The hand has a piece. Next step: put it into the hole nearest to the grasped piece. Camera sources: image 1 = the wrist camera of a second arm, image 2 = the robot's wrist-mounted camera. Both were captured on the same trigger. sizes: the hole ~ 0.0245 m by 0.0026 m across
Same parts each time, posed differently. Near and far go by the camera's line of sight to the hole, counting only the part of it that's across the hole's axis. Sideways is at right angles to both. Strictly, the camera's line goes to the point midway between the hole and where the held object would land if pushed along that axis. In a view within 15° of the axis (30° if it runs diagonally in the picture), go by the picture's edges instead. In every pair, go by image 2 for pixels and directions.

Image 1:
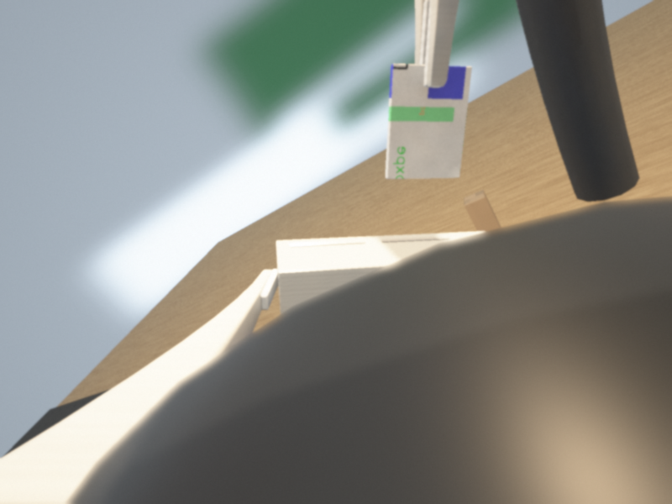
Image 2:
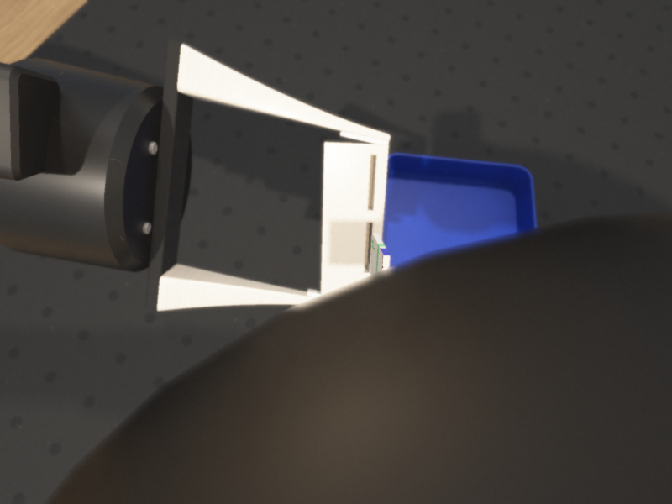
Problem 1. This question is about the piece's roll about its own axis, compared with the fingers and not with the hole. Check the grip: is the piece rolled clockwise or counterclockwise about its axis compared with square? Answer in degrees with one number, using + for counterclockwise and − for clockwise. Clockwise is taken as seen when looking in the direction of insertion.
0
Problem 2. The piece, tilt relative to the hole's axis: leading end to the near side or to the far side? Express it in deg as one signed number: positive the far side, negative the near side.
0

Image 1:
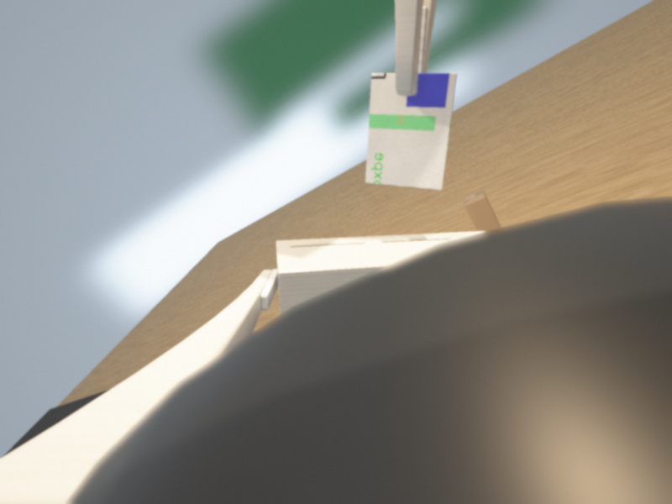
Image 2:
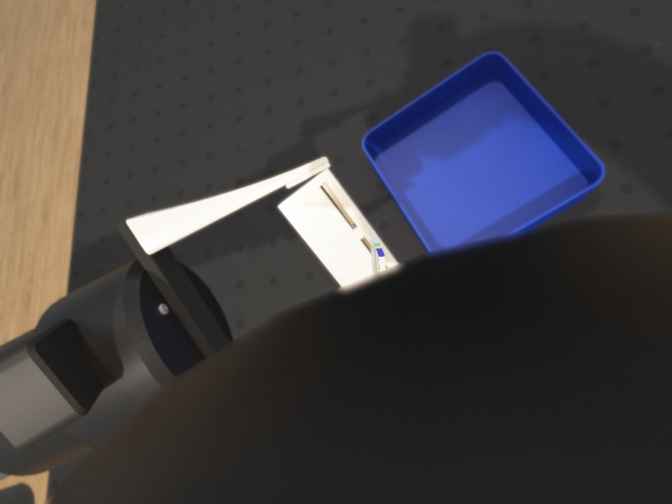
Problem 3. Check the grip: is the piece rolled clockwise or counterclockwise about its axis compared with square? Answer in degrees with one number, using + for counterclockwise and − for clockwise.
+8
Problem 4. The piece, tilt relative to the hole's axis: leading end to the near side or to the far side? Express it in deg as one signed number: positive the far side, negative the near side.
-1

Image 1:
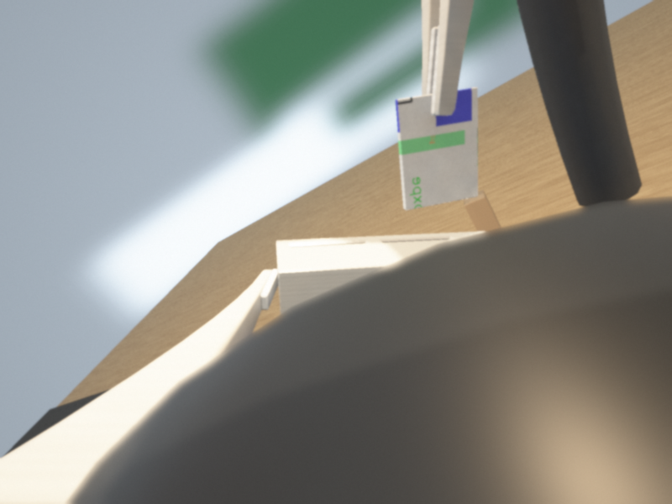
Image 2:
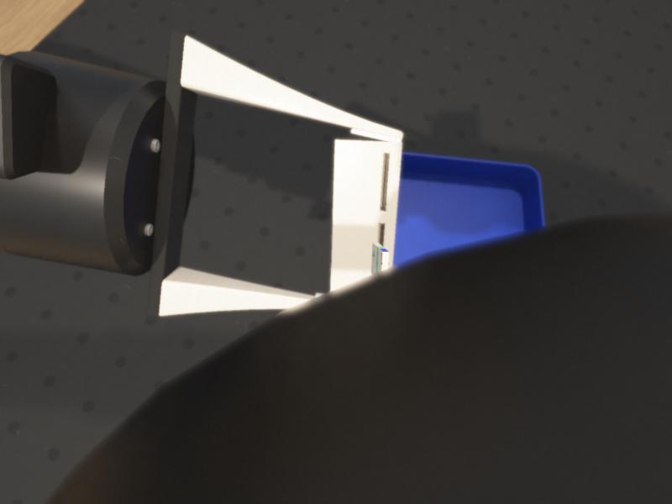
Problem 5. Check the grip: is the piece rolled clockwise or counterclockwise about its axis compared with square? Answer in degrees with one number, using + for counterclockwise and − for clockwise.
0
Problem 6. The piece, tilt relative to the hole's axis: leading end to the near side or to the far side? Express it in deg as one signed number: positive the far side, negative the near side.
+8

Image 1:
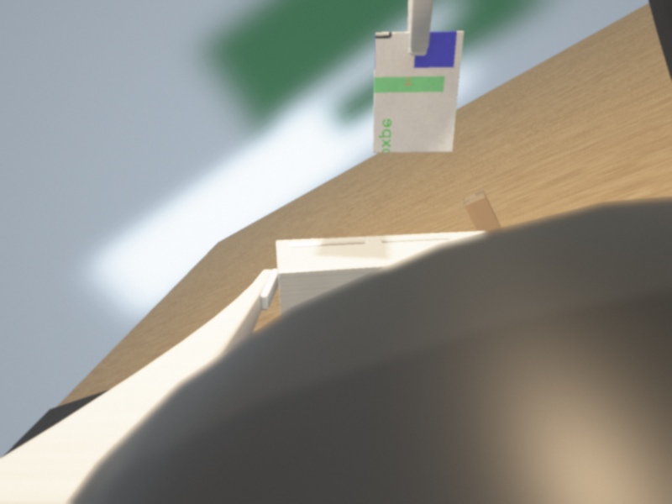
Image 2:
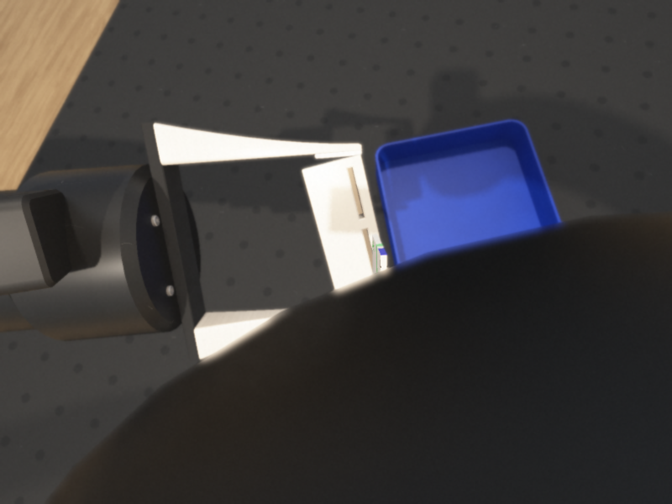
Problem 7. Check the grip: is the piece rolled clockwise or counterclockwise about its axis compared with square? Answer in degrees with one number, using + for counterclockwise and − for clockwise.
+4
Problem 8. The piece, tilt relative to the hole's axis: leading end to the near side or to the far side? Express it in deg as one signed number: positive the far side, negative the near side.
+1

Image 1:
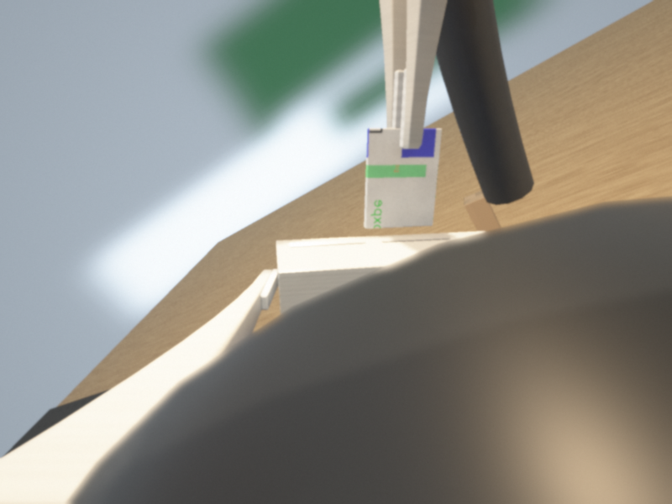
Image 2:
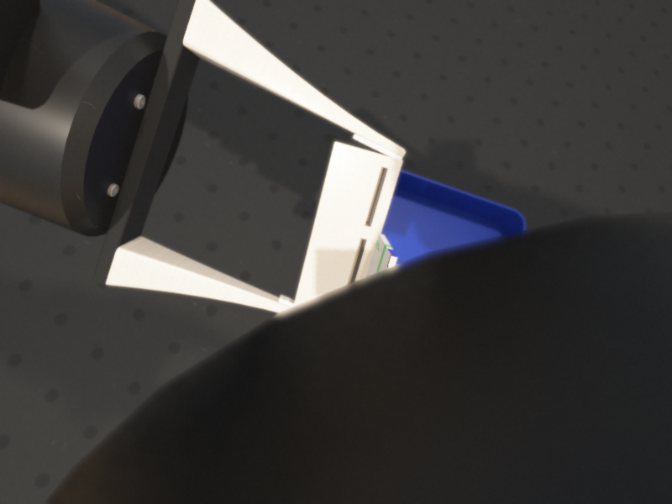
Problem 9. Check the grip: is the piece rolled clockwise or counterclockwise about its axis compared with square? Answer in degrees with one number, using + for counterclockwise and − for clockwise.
-13
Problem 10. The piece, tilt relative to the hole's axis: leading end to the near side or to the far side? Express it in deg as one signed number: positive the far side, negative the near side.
0

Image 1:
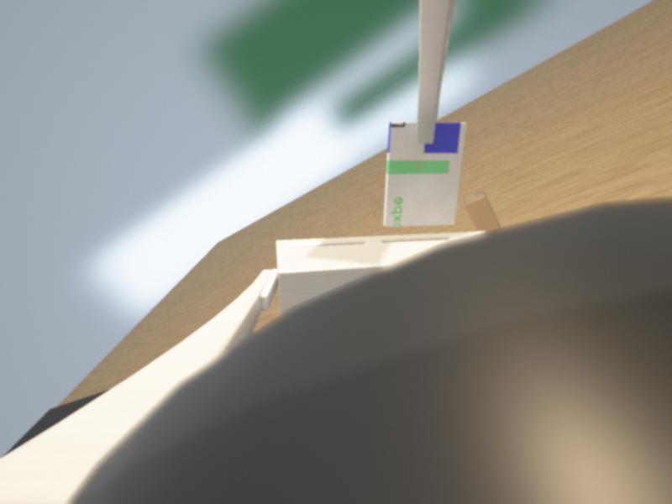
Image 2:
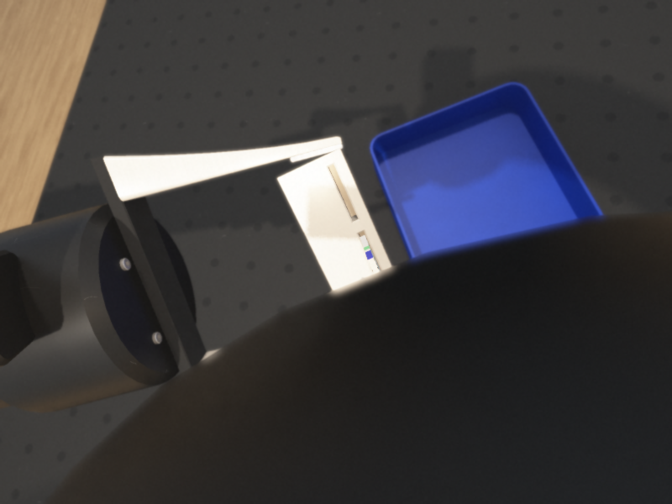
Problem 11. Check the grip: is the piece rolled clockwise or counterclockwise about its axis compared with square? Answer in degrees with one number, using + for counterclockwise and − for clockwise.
+27
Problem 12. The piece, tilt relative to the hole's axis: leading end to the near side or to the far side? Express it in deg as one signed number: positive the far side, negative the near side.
0
